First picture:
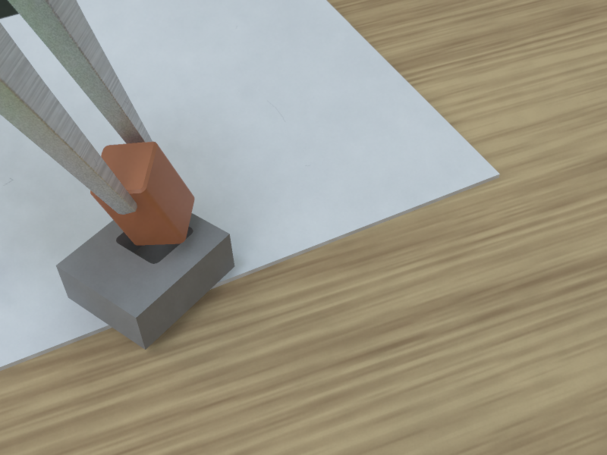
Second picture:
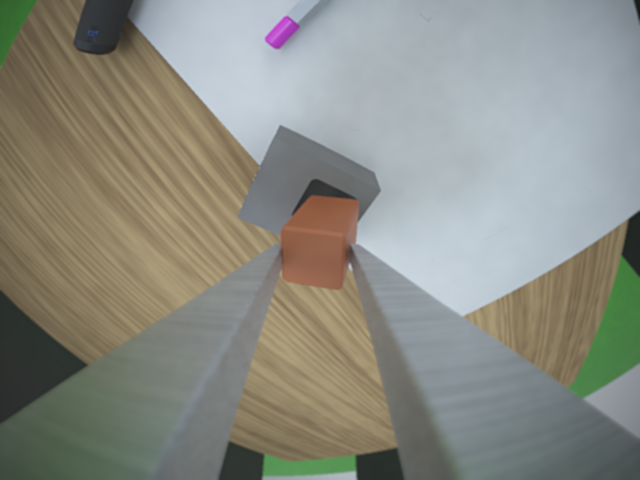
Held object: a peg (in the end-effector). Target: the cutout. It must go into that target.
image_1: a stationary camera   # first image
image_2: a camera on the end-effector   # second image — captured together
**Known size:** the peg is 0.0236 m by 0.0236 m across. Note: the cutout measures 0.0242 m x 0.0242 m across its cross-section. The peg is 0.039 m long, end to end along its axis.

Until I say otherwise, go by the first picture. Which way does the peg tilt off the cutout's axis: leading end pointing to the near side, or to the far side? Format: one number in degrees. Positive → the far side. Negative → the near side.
7
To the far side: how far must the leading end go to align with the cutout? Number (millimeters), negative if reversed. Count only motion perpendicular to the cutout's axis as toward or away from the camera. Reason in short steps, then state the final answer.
The first picture: leading end at (165,221), cutout at (154,235)
The second picture: leading end at (333,220), cutout at (323,208)
Let g be the gap along the axis, d the offset away from the first picture's camera, and s the offset to the right in the first picture
s ≈ 5.6 mm
In the first picture it looks 4.7 mm out along the axis: 0.71 g + 0.7 d - 0.01 s = 4.7
In the second picture it looks 4.2 mm across the axis (right is positive): 0.91 d + 0.41 s = 4.2
Solving: g = 4.6 mm, d = 2.1 mm
So: -2.1
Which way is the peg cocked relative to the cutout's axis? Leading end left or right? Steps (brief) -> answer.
Leading end at (165,221)
30 mm back along its center line: (133,180)
If it were straight, that would be at (152,166)
The difference has a component of 22.1 px left
At about 2.63 px/mm, that's 22.1 / 2.63 = 8.4 mm
Its back end leans asin(8.4 / 30) = 16° that way, so its leading end points right
So: Right
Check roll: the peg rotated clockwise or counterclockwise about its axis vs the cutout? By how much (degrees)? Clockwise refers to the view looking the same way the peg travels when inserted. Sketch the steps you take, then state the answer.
Across its leading end, its midline runs from (142,222) to (189,220)
Matched to the cutout, that would run from (147,211) to (183,230)
So it's rolled about 28° counterclockwise
So: 28° counterclockwise
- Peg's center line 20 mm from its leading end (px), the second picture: (323,238)
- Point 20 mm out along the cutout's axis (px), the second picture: (324,232)
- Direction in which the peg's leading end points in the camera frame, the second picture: [0.24, -0.42, 0.88]
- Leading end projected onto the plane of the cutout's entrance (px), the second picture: (332,215)
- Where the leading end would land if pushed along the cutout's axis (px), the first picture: (167,229)
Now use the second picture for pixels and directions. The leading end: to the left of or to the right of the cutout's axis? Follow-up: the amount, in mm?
4.1 mm right
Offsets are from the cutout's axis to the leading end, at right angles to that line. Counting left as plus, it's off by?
-4.1 mm
